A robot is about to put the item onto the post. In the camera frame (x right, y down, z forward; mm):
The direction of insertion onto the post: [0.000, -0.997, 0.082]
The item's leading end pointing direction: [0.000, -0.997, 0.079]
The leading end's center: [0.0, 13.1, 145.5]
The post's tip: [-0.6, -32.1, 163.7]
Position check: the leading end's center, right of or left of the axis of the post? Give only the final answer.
right
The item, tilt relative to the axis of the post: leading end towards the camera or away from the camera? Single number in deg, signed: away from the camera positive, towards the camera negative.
0
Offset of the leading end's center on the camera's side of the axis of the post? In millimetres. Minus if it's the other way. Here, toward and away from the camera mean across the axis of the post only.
+14.4
